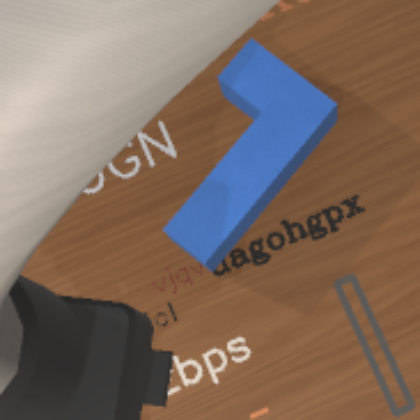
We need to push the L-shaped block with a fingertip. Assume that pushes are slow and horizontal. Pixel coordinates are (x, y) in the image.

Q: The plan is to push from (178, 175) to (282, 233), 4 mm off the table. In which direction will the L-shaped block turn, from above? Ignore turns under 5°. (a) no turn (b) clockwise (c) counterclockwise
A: c
